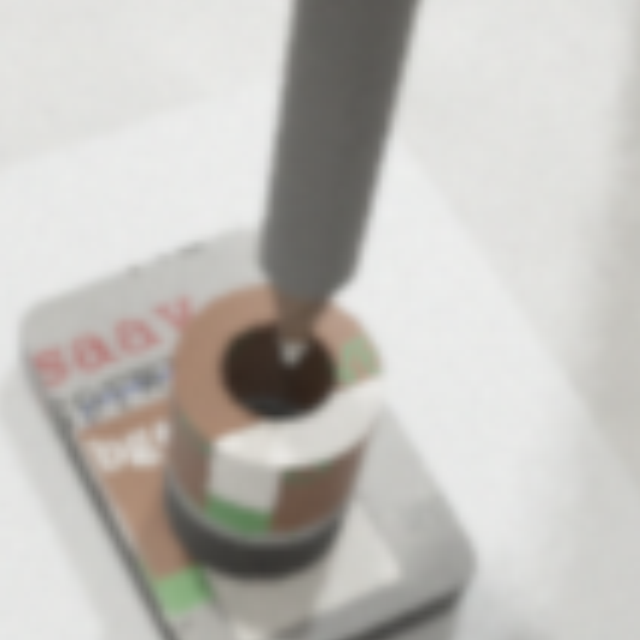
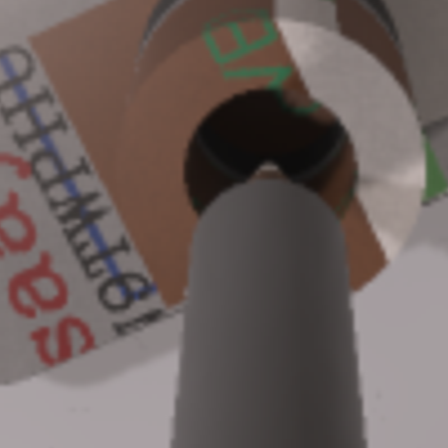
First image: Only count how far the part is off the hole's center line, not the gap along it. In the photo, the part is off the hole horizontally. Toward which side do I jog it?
The left side

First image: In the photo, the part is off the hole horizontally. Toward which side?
The right side

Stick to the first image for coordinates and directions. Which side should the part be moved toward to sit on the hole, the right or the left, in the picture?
left
